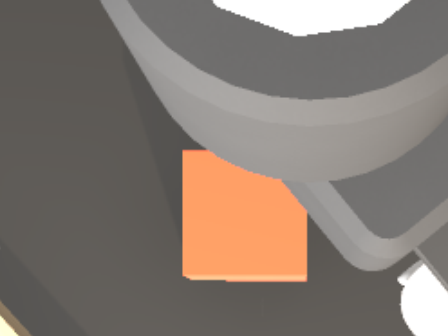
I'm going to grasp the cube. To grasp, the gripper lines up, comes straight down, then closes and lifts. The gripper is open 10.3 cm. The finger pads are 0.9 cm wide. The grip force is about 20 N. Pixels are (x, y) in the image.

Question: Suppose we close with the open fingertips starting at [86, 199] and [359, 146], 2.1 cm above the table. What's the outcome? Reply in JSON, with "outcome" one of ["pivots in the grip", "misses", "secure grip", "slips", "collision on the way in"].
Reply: {"outcome": "secure grip"}
